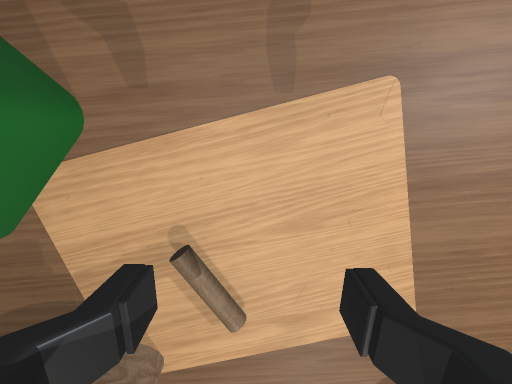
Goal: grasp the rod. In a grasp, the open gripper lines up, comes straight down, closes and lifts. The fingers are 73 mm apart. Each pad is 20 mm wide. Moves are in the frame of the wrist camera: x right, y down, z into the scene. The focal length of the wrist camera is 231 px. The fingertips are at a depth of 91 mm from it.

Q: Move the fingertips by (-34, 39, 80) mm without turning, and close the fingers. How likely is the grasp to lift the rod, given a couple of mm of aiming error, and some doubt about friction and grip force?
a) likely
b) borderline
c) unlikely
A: c

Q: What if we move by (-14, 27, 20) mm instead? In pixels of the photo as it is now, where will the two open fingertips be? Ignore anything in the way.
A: (145, 327) and (297, 329)

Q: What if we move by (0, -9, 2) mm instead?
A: (158, 263) and (340, 266)

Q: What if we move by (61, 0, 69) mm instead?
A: (288, 245) and (392, 247)

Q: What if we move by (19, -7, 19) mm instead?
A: (212, 255) and (365, 258)
